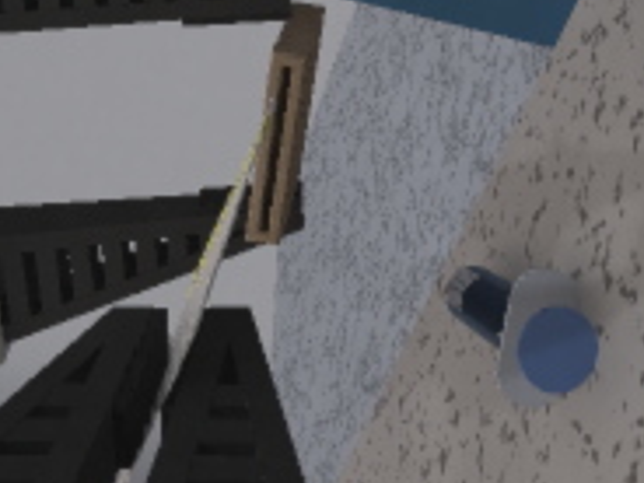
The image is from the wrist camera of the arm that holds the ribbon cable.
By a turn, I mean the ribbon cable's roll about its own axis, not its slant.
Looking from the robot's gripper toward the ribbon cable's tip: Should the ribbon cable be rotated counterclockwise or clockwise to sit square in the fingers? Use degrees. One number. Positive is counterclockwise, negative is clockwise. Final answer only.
24

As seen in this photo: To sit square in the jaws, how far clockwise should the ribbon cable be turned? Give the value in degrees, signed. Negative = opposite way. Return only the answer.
-24

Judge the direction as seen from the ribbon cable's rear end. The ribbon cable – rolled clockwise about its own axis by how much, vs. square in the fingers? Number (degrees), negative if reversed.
24
